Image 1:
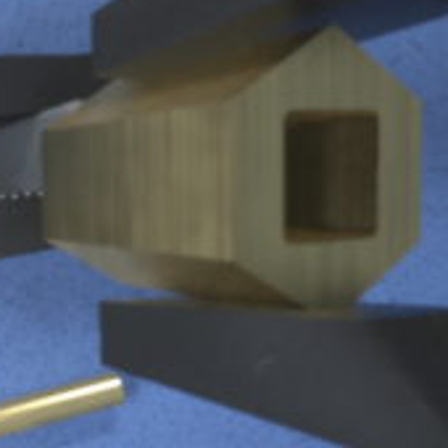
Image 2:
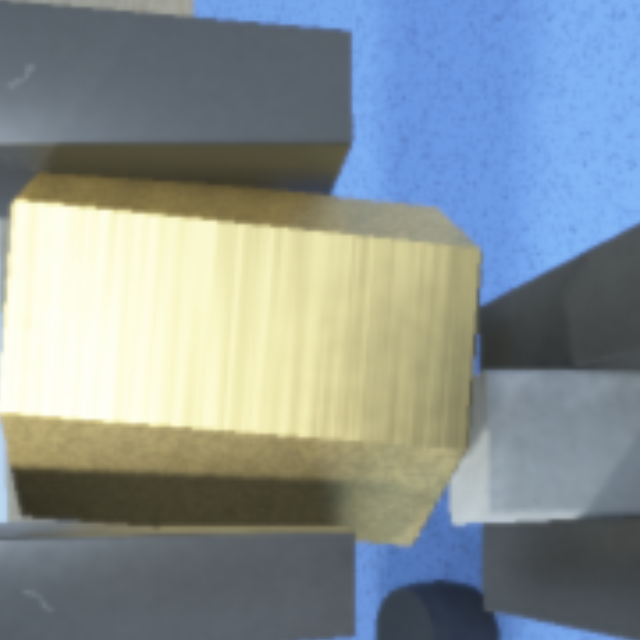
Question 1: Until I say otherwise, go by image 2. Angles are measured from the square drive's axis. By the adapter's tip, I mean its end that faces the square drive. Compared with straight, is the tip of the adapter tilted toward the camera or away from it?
The tip is tilted 2° away from the camera.

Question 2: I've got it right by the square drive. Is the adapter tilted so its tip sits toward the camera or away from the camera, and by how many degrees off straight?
Tip away from the camera, 2°

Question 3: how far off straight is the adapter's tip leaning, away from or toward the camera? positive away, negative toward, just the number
+2°

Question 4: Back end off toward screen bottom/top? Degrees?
Toward screen top, 5°

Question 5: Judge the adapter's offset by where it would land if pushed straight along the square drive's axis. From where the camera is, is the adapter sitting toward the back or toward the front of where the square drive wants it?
front

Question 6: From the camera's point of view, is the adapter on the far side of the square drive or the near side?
The near side

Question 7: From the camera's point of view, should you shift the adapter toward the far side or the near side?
The far side

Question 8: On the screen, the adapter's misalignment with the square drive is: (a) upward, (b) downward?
(a) upward
